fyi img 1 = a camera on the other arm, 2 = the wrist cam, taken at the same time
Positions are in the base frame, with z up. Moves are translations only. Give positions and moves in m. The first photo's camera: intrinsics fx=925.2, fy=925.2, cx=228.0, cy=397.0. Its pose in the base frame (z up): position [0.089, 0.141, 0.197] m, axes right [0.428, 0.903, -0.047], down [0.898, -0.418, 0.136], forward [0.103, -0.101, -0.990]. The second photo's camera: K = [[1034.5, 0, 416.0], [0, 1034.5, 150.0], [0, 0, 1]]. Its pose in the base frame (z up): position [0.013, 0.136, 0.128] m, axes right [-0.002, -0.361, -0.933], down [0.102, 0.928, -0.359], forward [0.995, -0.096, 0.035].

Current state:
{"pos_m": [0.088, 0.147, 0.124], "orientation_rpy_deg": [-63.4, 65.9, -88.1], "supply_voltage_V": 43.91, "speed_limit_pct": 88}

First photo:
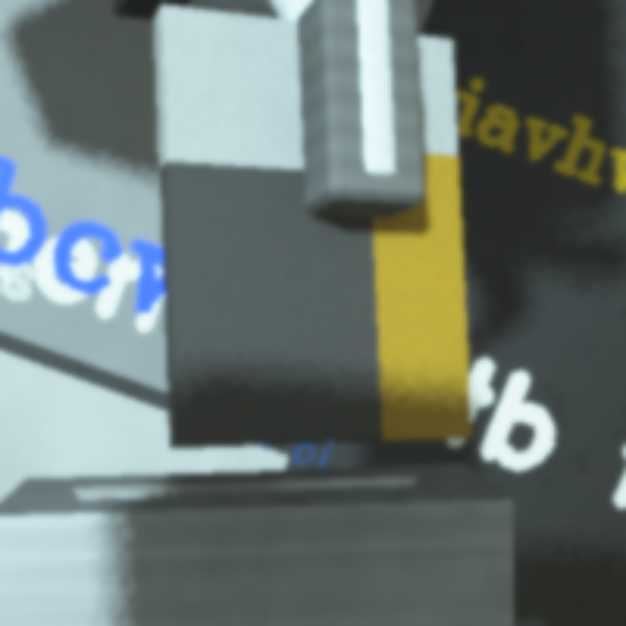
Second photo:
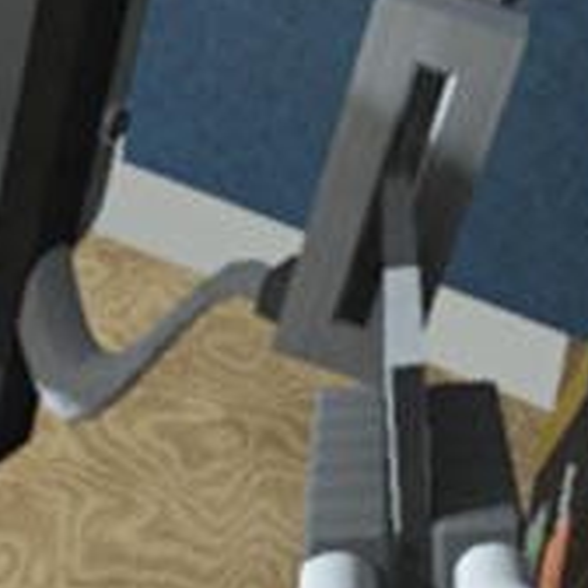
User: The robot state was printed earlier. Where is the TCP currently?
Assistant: [0.088, 0.147, 0.124]
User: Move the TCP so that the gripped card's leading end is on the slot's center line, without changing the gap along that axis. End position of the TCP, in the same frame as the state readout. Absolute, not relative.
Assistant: [0.086, 0.141, 0.128]
